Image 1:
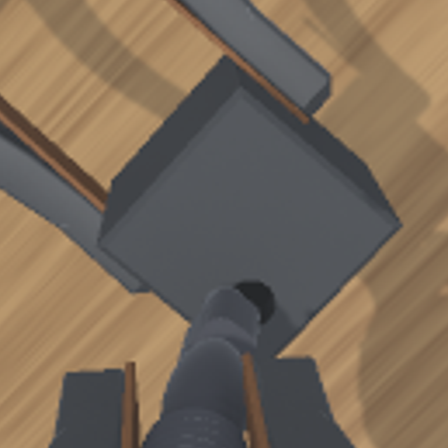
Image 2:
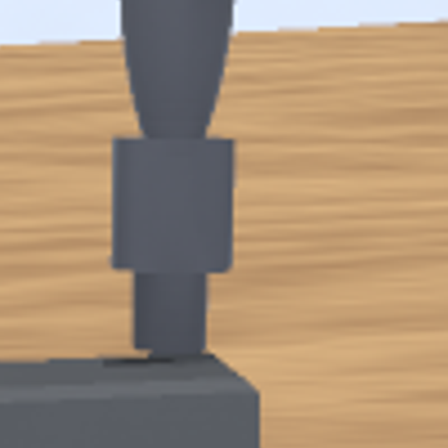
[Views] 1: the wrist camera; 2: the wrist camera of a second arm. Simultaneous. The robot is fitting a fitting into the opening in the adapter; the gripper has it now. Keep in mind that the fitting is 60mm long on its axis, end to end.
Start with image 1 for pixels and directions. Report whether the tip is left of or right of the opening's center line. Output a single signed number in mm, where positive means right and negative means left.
-3.6
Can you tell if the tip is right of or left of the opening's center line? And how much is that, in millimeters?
left, 3.6 mm
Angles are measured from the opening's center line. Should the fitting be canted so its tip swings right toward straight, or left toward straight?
Left
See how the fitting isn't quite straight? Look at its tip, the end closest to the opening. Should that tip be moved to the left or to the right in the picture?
Left
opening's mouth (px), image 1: (250, 303)
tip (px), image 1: (225, 308)
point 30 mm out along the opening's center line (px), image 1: (262, 386)
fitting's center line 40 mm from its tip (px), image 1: (202, 425)
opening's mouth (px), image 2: (139, 361)
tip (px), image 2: (168, 348)
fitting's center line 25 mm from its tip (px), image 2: (175, 72)
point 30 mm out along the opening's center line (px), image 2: (126, 36)
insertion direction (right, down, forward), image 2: [0.04, 1.00, 0.07]
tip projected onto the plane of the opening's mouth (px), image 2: (169, 362)
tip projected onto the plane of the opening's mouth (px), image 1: (225, 306)
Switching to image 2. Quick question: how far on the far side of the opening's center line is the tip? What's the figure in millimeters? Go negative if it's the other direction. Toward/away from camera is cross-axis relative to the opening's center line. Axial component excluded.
-2.3
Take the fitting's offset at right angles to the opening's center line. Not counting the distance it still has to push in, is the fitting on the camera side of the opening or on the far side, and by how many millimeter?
On the camera side, 2.3 mm.
